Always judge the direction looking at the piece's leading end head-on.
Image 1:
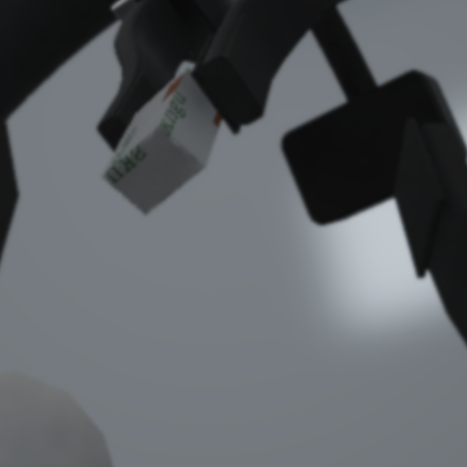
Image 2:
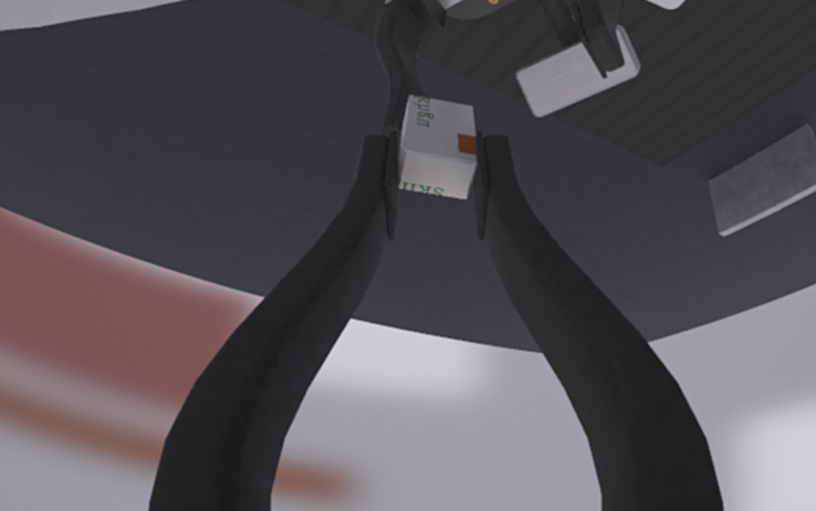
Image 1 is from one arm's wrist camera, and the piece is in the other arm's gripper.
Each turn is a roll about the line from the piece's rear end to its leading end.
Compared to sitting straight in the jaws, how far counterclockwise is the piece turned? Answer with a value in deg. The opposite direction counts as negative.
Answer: 12
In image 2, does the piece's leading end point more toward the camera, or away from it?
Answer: Away
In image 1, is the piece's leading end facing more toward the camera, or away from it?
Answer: Toward
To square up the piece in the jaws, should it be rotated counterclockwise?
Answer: No
